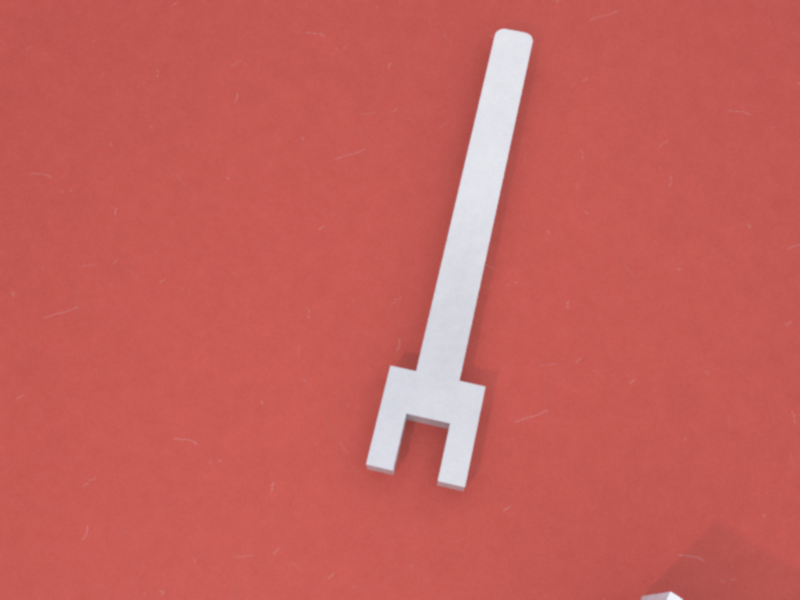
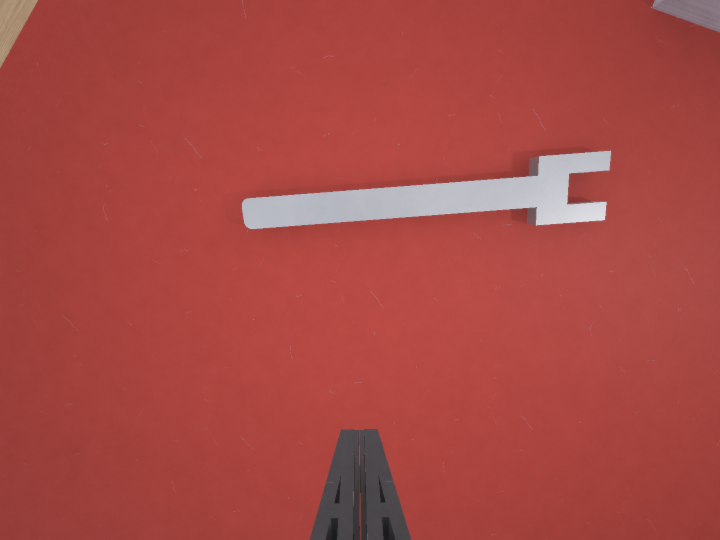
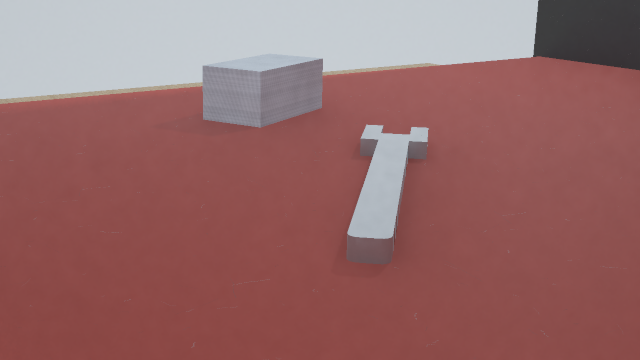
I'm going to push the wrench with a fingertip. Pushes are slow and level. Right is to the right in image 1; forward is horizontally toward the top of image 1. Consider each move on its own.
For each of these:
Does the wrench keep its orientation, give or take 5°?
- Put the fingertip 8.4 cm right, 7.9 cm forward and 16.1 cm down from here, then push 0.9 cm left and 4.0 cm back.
Yes.
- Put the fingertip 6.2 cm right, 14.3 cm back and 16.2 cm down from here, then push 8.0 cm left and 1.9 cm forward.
No.
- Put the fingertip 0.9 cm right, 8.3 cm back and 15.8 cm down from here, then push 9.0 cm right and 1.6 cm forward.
Yes.
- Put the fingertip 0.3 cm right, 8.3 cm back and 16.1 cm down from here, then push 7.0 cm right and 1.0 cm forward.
Yes.
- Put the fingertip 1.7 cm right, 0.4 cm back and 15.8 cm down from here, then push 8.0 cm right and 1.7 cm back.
No.
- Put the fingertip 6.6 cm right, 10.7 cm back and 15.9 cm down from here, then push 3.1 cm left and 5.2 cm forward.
Yes.
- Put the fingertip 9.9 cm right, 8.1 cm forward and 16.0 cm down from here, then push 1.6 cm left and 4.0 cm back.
Yes.
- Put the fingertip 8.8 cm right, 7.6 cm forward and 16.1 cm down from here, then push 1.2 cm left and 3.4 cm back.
Yes.
